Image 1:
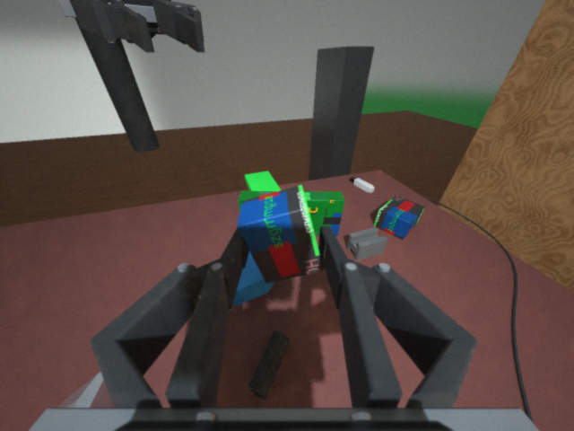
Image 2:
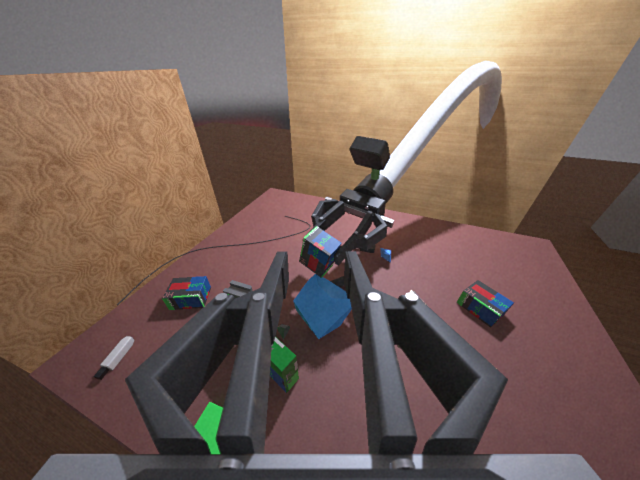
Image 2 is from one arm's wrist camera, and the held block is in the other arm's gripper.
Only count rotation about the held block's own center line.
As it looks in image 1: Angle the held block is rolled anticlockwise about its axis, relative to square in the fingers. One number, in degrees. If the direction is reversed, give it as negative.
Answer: +15
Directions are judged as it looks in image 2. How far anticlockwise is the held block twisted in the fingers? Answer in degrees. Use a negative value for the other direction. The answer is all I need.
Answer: -15
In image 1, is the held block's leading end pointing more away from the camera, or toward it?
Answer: Away
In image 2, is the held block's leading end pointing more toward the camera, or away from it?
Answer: Toward
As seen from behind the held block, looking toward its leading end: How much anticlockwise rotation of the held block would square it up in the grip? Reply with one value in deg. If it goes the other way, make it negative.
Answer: -15
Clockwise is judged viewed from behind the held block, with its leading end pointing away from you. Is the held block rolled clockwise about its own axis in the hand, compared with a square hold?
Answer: No
